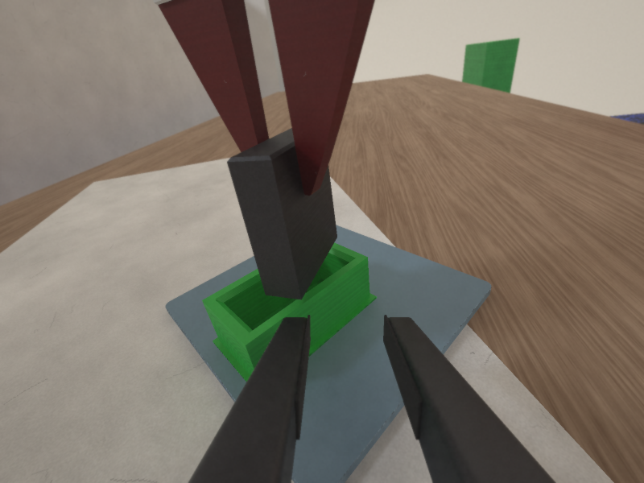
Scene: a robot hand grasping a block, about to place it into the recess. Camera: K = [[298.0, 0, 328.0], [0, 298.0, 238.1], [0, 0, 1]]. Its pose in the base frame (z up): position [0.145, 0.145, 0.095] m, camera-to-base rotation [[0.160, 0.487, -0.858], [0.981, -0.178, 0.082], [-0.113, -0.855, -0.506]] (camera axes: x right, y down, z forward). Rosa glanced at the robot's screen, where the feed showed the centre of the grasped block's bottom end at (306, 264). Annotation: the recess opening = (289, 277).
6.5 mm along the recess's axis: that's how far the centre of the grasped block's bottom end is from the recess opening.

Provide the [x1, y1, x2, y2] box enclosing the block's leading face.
[269, 238, 335, 299]

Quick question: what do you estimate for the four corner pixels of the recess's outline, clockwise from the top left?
(221, 298), (315, 243), (349, 258), (251, 326)

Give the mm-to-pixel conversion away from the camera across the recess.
1.6

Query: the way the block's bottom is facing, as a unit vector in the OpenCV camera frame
[0.12, 0.87, 0.49]

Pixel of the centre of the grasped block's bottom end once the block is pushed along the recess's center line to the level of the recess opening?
(308, 278)

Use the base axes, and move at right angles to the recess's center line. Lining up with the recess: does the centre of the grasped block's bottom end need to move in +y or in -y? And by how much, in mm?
-y, 7 mm

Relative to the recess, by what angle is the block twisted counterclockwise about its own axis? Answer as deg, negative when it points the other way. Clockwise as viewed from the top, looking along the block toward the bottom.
28

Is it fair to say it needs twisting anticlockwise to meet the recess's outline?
No

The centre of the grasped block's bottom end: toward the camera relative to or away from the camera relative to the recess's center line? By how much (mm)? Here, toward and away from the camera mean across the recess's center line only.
toward, 3 mm

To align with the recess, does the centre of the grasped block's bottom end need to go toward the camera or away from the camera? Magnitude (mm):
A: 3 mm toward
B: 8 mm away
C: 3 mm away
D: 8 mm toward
C

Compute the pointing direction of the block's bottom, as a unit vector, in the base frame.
[0.02, 0.01, -1.00]

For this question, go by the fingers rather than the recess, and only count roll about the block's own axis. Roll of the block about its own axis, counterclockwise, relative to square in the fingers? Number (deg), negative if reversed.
15

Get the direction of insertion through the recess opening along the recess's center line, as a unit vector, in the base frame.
[0.00, 0.00, -1.00]

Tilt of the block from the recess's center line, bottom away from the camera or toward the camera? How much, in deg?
toward, 1°
